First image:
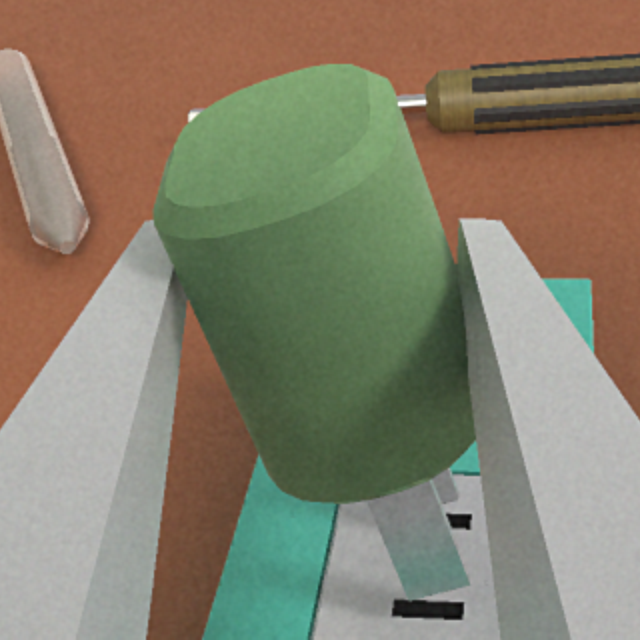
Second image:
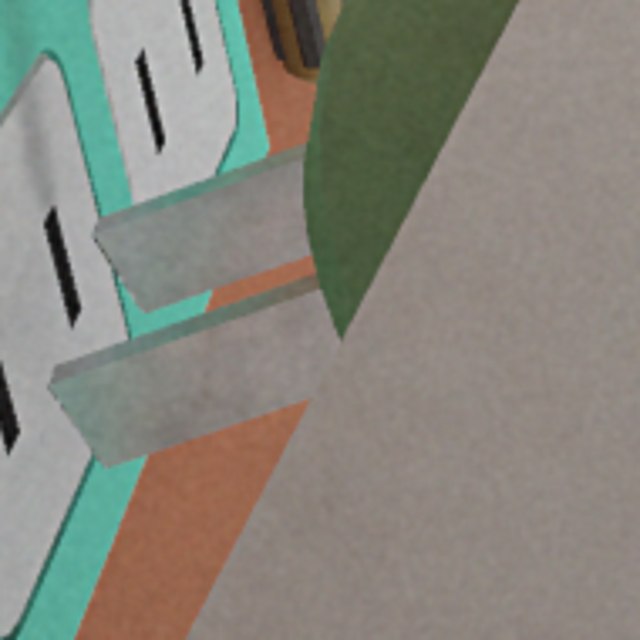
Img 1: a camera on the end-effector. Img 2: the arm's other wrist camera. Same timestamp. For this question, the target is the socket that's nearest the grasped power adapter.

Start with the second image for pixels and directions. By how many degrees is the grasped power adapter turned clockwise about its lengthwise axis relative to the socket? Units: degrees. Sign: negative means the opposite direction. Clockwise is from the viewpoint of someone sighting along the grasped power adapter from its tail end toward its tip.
-9

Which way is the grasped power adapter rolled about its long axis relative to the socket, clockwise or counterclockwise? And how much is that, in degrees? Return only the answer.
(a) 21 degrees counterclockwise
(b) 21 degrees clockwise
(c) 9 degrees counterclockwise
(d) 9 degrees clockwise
c

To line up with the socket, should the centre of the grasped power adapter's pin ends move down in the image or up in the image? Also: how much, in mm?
Up, 1 mm

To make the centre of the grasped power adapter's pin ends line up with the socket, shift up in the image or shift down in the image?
Up

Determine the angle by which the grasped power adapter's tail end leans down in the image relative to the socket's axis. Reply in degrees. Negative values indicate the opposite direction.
-12

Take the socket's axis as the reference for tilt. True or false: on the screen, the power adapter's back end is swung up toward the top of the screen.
True

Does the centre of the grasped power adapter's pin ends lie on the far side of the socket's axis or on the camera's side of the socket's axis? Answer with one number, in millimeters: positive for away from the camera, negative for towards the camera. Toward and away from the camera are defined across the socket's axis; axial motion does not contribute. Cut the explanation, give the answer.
-1

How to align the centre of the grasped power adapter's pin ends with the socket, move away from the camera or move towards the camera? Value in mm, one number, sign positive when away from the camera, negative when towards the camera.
+1

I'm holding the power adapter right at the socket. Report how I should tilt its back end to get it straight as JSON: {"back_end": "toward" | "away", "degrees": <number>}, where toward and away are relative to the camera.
{"back_end": "away", "degrees": 7}

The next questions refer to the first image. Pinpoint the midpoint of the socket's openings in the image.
(433, 563)

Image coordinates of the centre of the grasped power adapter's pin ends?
(435, 545)

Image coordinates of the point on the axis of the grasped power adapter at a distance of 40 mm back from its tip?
(304, 217)

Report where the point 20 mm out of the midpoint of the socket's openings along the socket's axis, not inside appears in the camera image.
(420, 410)

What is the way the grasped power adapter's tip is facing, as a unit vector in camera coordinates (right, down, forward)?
[0.33, 0.86, 0.40]

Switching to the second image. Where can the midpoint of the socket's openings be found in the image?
(32, 324)

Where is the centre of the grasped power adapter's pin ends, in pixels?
(96, 340)

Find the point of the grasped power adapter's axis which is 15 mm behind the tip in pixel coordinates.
(342, 253)

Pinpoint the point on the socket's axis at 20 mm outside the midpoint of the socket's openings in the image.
(382, 282)

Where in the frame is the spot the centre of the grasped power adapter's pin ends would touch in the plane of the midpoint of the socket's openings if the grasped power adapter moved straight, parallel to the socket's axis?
(27, 349)

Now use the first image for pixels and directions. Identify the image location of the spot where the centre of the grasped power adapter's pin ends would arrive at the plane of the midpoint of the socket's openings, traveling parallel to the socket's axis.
(438, 574)

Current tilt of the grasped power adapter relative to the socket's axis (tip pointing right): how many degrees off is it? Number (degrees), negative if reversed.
+13

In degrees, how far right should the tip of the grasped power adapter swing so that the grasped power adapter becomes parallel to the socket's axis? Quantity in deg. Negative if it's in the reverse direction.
-13
